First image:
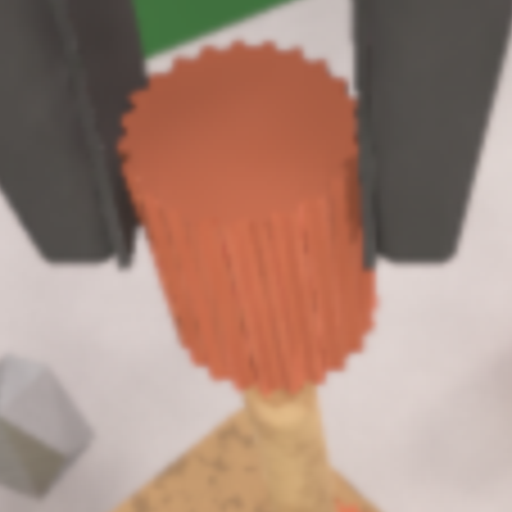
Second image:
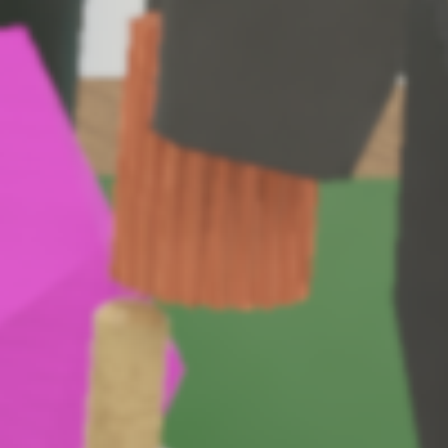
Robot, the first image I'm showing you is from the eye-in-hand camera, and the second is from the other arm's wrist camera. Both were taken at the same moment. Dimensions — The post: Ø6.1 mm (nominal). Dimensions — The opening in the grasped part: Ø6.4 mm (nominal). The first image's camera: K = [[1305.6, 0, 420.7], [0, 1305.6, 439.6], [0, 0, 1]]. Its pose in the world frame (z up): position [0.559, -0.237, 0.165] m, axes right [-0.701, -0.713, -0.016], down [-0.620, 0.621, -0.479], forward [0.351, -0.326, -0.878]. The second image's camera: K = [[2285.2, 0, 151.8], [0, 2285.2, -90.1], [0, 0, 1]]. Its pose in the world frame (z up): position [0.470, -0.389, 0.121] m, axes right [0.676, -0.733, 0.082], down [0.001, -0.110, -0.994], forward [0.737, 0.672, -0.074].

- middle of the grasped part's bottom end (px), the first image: (276, 308)
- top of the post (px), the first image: (278, 385)
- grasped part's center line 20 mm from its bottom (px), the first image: (243, 141)
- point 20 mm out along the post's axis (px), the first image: (244, 232)
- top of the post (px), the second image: (133, 304)
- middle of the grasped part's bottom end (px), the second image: (208, 283)
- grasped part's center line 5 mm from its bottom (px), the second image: (213, 223)
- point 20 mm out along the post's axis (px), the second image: (153, 62)
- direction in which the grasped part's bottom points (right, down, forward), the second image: [-0.08, 0.99, 0.07]
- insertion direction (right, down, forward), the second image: [-0.08, 0.99, 0.07]
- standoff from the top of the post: 0.21 cm
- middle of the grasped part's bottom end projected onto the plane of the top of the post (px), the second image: (206, 308)
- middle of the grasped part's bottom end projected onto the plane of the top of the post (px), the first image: (279, 323)
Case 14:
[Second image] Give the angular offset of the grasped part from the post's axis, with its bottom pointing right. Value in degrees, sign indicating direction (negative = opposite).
0
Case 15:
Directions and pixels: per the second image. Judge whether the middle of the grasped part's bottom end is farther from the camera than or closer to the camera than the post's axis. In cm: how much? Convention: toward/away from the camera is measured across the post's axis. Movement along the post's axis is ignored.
farther, 0.07 cm
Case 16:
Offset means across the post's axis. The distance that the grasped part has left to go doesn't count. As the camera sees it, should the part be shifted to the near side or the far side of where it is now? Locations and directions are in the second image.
the near side
